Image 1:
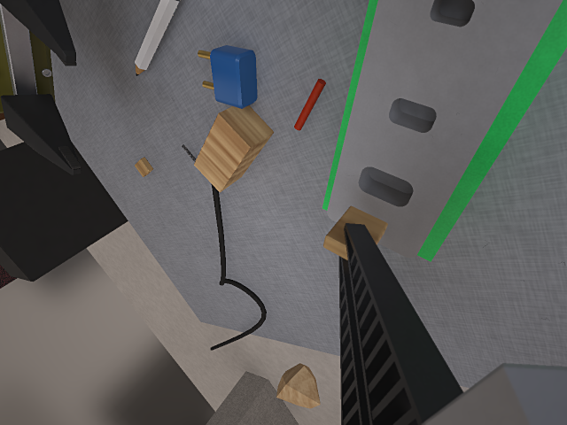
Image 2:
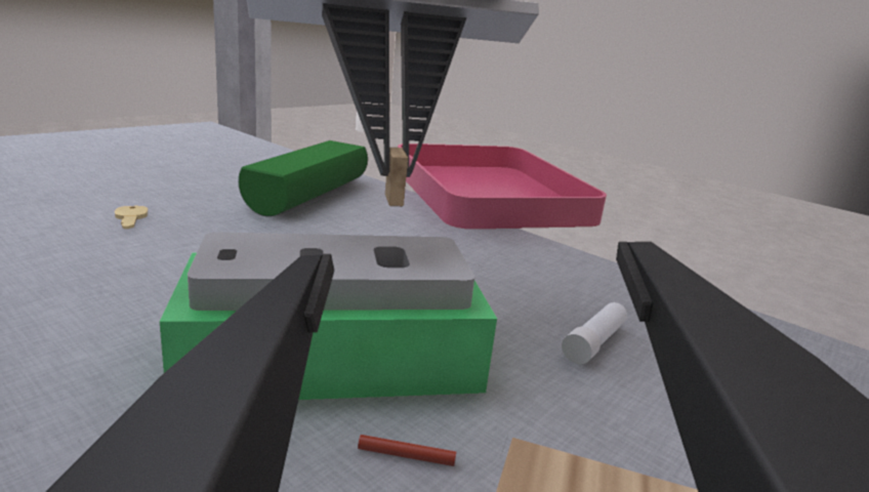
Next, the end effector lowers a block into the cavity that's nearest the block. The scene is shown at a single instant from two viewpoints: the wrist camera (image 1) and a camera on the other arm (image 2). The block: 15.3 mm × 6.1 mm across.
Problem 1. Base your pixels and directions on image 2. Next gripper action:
It's lined up and straight, so slide it straight in.
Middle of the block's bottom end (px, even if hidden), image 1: (367, 219)
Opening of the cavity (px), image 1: (384, 186)
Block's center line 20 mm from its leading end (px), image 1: (343, 251)
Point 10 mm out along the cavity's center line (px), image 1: (375, 198)
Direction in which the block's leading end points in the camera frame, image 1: [0.56, -0.53, 0.64]
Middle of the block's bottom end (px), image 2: (394, 201)
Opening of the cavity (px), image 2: (391, 256)
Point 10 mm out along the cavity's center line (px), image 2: (392, 234)
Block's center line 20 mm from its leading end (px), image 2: (397, 152)
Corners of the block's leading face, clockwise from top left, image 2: (386, 195), (397, 196), (402, 206), (390, 206)
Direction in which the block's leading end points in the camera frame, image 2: [-0.10, 0.92, 0.37]
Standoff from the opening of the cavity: 24 mm
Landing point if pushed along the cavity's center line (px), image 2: (390, 254)
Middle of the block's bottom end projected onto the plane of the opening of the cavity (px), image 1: (389, 188)
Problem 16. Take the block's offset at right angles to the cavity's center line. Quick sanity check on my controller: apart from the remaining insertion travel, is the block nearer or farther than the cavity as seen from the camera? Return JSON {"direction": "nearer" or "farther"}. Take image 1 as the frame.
{"direction": "nearer"}
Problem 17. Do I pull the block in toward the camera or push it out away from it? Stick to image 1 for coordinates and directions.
Push it out away from the camera, 1 mm.
